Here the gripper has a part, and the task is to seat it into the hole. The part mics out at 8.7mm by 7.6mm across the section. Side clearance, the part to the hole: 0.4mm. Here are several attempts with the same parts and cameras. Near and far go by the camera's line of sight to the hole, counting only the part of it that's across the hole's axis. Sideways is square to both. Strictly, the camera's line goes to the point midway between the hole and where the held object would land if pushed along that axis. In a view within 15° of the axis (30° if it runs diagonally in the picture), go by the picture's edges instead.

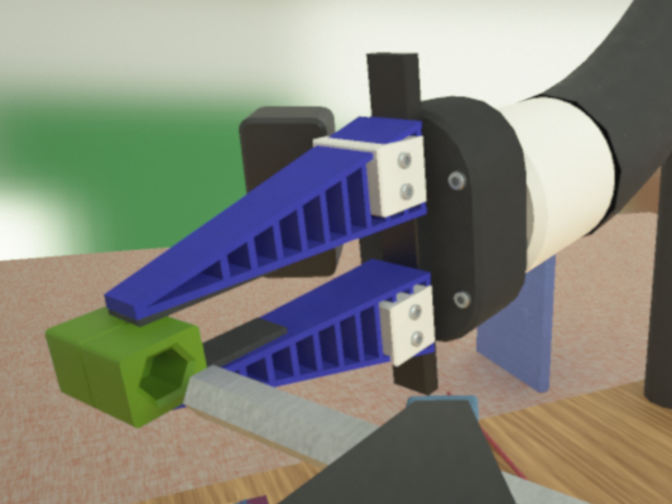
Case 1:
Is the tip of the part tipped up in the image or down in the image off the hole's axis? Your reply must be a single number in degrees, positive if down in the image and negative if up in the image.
0
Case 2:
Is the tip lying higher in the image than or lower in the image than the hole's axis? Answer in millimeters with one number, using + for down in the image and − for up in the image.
0
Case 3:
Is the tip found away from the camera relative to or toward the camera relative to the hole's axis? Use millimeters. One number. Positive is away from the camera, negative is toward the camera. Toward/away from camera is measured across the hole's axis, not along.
0
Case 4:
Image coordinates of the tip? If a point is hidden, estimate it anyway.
(203, 389)
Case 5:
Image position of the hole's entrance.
(167, 375)
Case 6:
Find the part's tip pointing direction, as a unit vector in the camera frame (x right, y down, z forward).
[-0.86, -0.15, 0.49]

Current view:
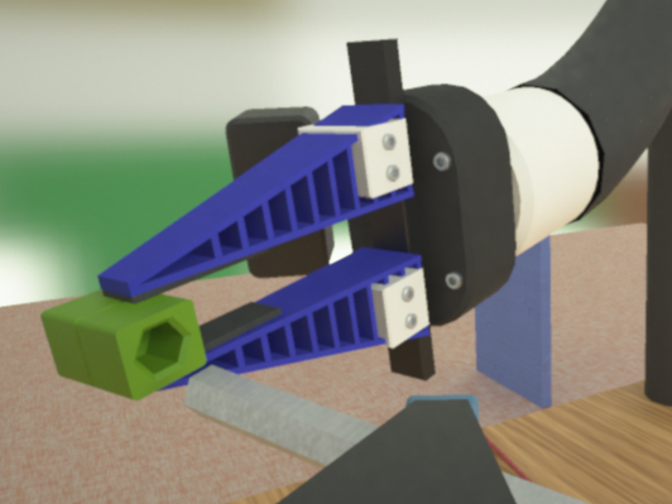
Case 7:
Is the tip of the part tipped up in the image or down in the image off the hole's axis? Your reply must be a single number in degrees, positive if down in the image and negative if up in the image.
-4
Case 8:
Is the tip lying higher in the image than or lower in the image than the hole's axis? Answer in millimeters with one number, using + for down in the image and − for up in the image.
5
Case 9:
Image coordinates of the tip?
(203, 389)
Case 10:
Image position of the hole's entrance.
(164, 348)
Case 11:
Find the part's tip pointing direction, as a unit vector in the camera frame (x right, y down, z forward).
[-0.86, -0.15, 0.49]
